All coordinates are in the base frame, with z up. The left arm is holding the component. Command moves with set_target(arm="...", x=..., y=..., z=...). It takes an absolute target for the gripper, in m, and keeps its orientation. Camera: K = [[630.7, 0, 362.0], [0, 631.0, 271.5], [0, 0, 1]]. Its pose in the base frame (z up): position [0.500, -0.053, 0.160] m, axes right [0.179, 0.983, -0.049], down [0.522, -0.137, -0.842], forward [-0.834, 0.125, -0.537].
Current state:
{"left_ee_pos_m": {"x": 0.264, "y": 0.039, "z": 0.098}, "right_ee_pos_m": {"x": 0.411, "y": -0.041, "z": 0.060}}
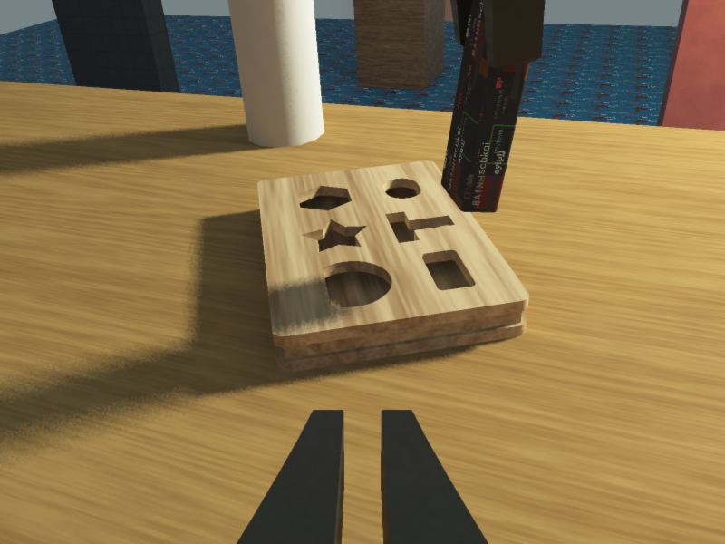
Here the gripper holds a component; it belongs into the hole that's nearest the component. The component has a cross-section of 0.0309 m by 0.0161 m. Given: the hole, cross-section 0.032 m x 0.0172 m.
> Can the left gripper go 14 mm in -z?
set_target(arm="left", x=0.264, y=0.039, z=0.084)

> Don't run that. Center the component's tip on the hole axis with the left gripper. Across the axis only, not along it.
set_target(arm="left", x=0.266, y=0.030, z=0.098)
